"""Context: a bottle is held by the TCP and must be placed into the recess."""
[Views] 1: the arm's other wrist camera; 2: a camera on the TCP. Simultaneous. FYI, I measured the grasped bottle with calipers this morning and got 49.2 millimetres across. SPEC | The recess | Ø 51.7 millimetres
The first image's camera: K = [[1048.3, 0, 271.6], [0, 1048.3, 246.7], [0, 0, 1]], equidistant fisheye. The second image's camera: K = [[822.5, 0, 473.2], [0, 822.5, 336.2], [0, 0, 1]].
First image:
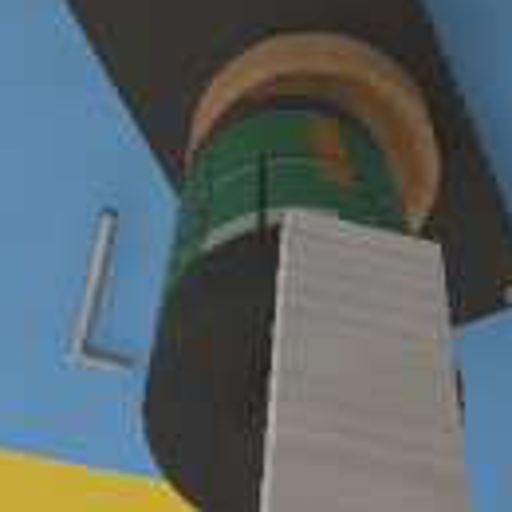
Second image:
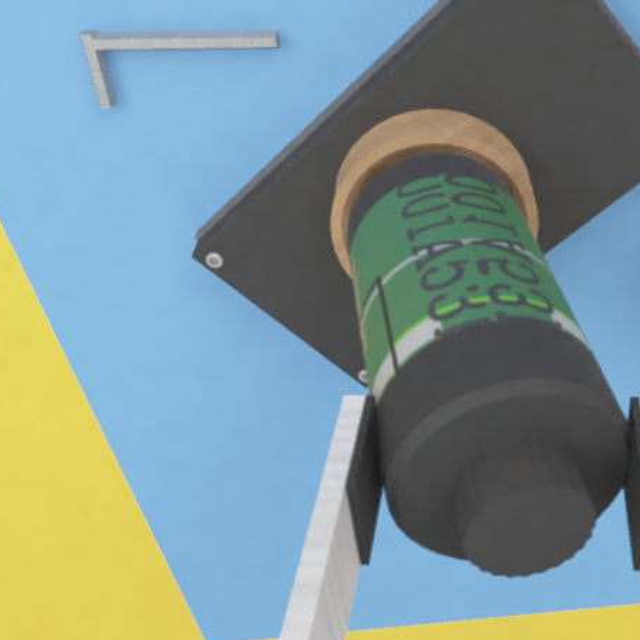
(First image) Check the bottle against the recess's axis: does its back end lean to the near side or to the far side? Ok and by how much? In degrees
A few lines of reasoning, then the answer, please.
Leading end at (288, 192)
10 mm back along its center line: (289, 207)
If it were straight, that would be at (287, 213)
The difference has a component of 5.2 px to the near side
At about 3.84 px/mm, that's 5.2 / 3.84 = 1.4 mm
Its back end leans asin(1.4 / 10) = 8° that way, so its leading end points to the far side
Final answer: 8 deg to the near side
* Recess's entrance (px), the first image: (312, 175)
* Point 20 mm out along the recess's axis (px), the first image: (313, 216)
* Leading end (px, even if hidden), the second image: (433, 231)
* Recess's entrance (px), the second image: (435, 230)
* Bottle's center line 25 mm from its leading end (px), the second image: (448, 278)
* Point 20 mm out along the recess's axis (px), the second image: (436, 266)
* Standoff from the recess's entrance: 10.6 mm
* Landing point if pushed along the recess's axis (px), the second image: (432, 212)
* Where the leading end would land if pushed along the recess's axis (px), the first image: (288, 171)
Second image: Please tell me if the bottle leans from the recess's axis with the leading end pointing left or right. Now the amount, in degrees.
8 deg left
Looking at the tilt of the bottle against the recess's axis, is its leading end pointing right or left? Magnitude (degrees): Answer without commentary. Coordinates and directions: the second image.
8 deg left
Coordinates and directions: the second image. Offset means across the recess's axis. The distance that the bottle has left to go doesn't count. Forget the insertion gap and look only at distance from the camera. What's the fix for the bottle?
Move it away from the camera.
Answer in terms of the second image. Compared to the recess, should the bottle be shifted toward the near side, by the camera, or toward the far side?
Toward the far side, 6.0 mm.
